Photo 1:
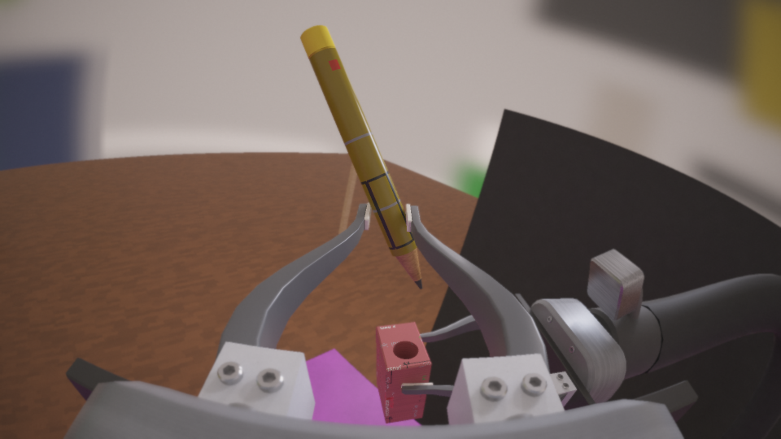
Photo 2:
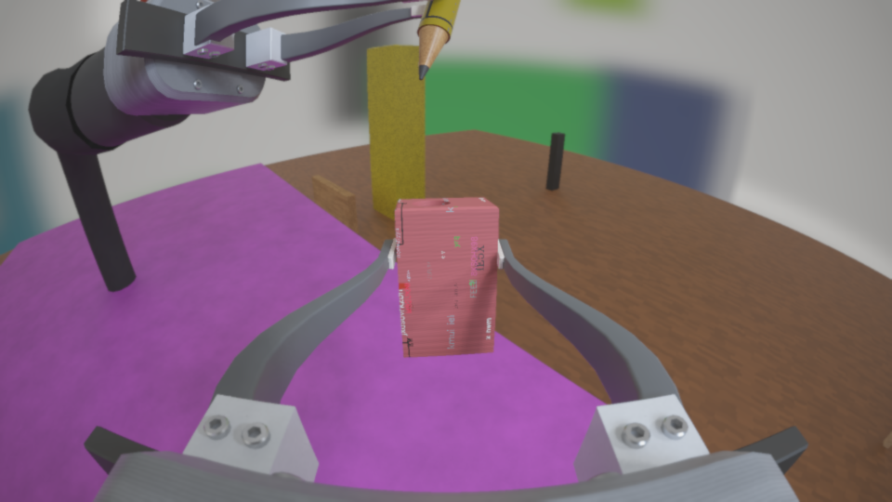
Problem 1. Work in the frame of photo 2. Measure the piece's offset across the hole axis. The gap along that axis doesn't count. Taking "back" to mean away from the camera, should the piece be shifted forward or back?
back

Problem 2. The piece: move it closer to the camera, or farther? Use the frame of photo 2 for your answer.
Farther

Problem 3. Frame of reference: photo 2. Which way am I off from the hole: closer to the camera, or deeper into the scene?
Closer to the camera.

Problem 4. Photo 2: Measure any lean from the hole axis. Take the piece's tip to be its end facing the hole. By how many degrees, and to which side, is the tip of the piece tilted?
13° to the left

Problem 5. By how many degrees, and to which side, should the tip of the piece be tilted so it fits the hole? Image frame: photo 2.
13° to the right

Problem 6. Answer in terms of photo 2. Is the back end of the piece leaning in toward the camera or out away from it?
away

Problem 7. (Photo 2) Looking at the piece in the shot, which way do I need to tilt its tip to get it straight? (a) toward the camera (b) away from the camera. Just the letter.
b

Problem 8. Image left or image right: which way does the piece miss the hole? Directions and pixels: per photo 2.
Image left

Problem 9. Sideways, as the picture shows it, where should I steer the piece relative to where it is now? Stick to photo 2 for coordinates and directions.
Further right
